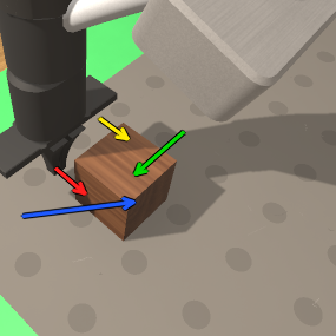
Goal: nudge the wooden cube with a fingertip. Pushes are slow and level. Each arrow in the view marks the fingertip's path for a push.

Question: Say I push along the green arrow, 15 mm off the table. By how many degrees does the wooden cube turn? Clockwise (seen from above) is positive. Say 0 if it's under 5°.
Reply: 0
